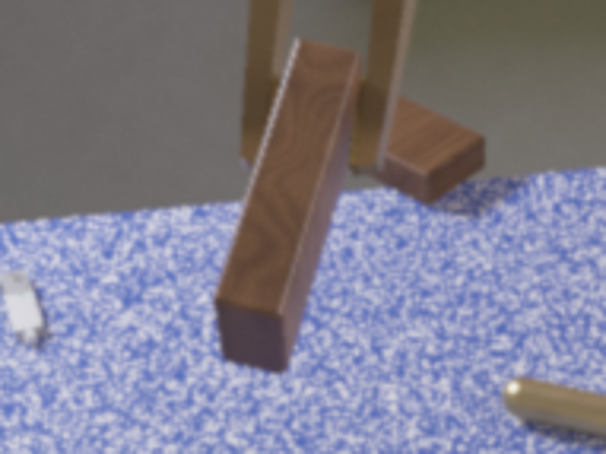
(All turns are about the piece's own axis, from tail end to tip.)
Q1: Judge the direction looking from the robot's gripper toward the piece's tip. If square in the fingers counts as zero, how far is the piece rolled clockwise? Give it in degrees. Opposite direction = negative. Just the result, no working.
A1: -9
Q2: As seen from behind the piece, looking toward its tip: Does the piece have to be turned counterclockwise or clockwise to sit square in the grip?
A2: Clockwise
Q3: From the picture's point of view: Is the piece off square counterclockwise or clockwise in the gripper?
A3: Clockwise
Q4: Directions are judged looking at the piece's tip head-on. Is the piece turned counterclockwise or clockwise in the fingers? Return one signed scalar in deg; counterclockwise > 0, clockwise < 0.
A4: -9
